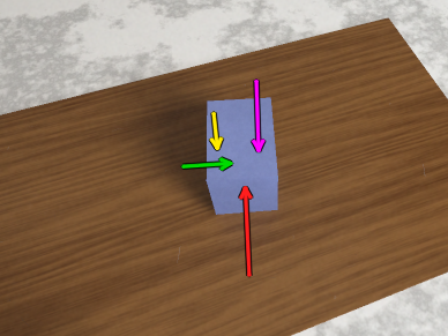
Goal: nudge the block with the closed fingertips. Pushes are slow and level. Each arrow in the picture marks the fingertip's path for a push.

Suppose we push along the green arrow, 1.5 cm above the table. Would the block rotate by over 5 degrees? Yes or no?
No
